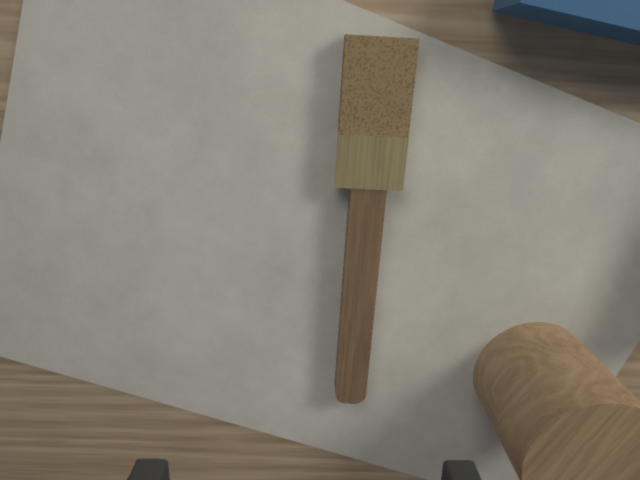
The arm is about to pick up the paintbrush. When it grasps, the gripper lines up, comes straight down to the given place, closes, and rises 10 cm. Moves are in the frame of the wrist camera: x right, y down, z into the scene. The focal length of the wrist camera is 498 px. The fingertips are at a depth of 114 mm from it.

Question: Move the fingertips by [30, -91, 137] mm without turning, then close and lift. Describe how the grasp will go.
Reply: It's held firmly, and lifts cleanly.
